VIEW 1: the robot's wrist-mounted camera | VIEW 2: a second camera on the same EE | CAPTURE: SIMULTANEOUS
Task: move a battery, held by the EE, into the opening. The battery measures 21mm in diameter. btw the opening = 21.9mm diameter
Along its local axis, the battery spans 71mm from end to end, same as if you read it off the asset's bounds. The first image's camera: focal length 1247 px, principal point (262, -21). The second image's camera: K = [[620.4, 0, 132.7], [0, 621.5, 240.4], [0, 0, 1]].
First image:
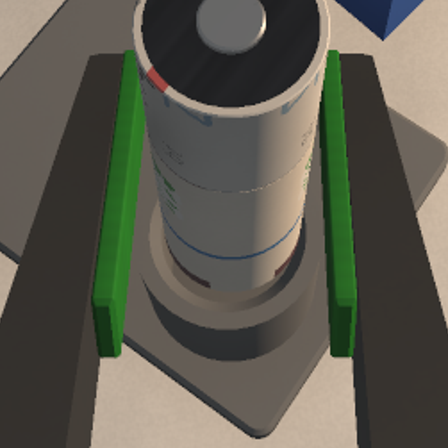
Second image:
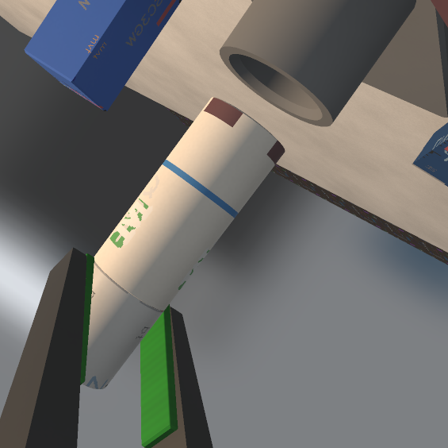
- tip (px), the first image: (232, 225)
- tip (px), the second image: (248, 124)
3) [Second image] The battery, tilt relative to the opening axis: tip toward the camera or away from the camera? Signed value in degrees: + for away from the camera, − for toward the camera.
-1.6
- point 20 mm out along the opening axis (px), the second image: (224, 159)
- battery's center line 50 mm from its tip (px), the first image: (231, 98)
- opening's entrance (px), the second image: (274, 87)
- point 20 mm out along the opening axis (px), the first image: (224, 197)
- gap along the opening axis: 10.4 mm
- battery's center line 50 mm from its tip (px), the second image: (119, 295)
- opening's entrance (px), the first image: (227, 232)
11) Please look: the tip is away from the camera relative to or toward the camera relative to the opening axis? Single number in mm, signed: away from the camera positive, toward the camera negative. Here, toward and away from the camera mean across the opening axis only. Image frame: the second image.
-1.8
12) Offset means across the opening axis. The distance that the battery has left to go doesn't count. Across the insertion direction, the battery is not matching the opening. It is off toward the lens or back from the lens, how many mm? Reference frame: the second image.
Toward the lens, 1.8 mm.
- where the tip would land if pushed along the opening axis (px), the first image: (233, 241)
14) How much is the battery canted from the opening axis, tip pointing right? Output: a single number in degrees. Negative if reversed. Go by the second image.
+2.0
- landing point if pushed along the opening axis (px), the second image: (275, 85)
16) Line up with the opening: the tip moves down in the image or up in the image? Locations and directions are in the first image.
up
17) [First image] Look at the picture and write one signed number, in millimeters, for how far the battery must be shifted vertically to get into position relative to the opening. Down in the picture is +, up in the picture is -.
-1.6 mm
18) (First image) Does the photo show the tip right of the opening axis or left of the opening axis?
right
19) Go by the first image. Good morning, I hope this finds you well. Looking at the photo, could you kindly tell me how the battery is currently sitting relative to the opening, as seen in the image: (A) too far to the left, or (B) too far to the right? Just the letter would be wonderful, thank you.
B
